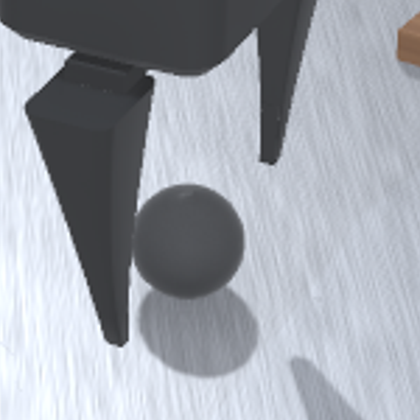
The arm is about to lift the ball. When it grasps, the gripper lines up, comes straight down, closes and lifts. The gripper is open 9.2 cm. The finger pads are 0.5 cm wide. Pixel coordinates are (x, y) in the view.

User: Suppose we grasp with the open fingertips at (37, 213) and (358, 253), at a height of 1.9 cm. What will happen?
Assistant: It's held firmly, and lifts cleanly.
